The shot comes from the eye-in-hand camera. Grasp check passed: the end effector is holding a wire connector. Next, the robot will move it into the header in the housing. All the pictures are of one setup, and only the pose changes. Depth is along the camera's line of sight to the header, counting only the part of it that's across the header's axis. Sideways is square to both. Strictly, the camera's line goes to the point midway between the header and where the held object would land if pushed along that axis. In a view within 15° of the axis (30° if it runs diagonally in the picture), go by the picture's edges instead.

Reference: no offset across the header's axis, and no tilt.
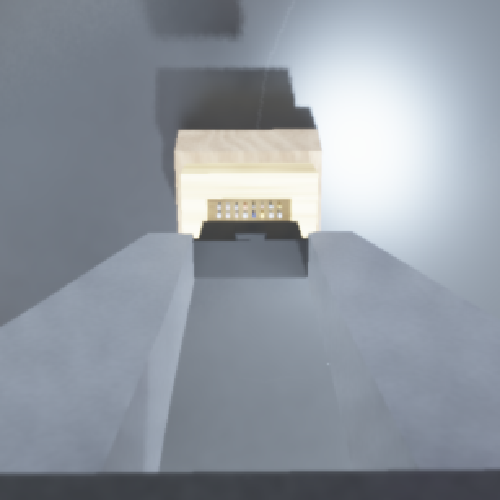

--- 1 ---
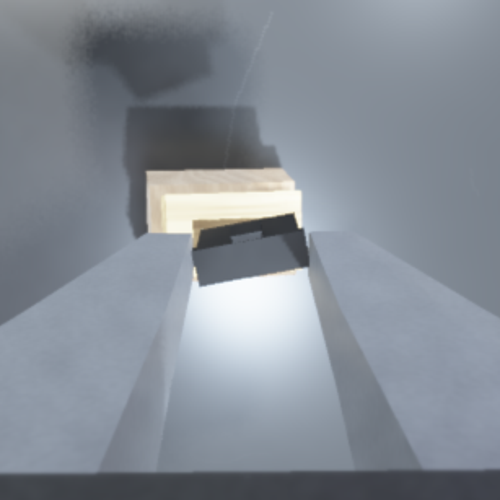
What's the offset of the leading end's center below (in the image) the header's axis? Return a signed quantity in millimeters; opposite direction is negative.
-0.2

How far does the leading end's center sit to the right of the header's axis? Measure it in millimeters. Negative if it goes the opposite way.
-0.1

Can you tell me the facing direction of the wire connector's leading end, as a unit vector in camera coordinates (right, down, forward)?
[-0.01, -0.34, 0.94]

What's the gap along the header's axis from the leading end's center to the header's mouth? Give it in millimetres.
Hard to tell when looking along the axis: probably 9 to 23 mm. A side view would help.

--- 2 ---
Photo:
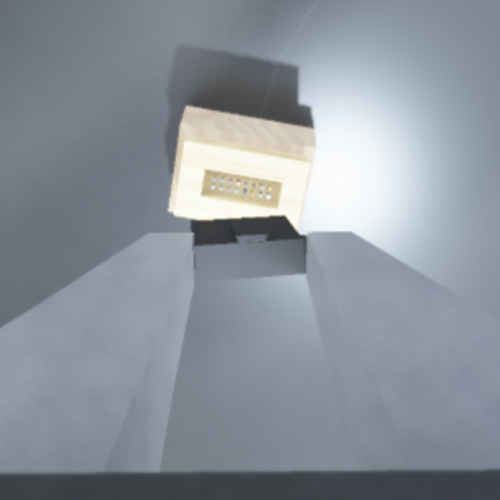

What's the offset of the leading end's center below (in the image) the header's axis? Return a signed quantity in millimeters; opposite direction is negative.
+3.0

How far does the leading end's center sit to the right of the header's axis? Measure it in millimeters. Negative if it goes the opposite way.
-0.6

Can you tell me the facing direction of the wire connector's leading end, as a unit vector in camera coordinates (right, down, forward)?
[-0.18, -0.41, 0.89]

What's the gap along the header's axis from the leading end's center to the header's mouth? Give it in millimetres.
Hard to tell when looking along the axis: probably 23 to 38 mm. A side view would help.

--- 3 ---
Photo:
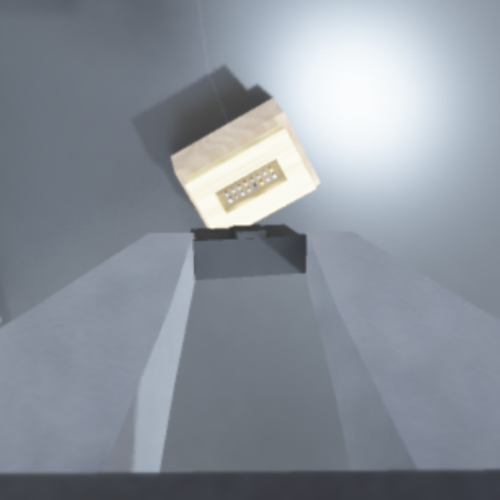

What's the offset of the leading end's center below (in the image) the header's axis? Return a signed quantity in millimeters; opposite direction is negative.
+2.4

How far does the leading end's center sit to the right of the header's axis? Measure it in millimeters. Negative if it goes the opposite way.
-5.1

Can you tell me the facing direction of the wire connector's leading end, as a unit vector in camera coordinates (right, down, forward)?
[-0.19, -0.23, 0.96]

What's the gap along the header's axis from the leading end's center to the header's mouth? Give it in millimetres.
Hard to tell when looking along the axis: probably 39 to 56 mm. A side view would help.

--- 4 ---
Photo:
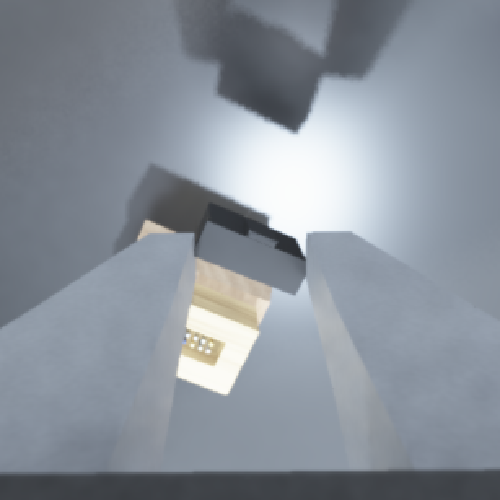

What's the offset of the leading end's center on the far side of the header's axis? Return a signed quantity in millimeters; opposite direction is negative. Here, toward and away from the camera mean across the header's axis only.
-29.2

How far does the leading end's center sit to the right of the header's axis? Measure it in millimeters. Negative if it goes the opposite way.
+12.6

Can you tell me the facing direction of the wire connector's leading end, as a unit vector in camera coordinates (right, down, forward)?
[-0.08, -0.37, 0.92]

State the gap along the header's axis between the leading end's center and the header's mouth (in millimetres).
8.1 mm

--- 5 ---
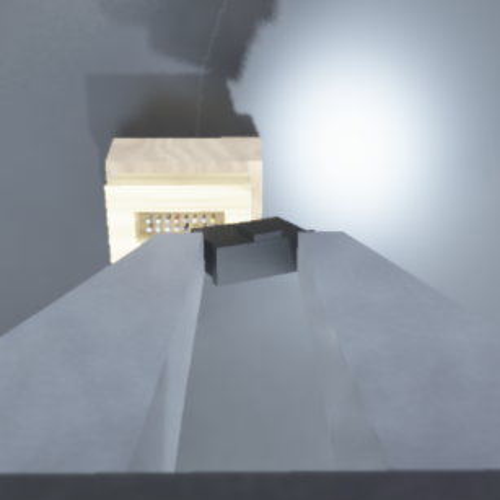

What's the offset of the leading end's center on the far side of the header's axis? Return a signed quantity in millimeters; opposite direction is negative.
-3.6

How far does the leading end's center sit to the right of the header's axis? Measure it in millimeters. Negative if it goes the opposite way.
+11.6

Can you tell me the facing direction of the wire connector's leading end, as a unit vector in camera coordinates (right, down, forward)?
[-0.45, -0.30, 0.84]

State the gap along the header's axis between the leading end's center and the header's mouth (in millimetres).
10.6 mm

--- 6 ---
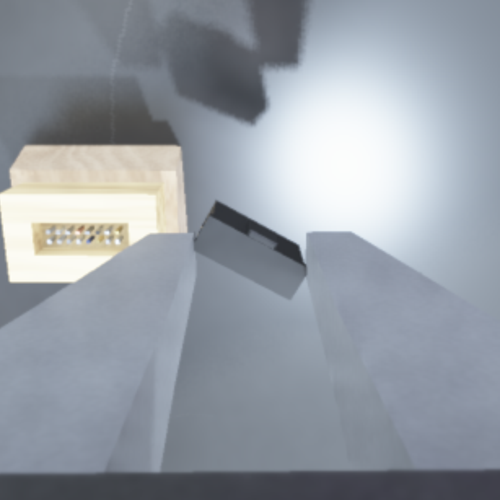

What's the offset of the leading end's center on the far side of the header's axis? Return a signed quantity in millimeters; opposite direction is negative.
-16.6

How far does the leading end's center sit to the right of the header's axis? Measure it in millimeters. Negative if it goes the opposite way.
+29.9

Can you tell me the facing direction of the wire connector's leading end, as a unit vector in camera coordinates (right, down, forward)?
[-0.01, -0.34, 0.94]

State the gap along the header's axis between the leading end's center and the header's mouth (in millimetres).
0.4 mm
